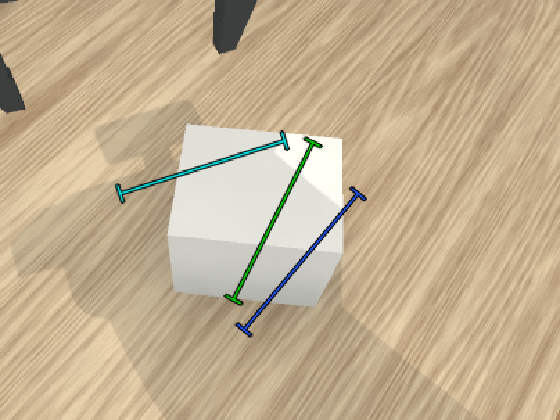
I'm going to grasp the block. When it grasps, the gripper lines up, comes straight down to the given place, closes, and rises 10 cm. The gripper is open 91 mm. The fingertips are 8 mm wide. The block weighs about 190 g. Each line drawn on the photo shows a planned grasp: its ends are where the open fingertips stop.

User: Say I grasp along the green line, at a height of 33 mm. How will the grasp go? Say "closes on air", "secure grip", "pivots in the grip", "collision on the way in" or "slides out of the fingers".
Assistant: secure grip
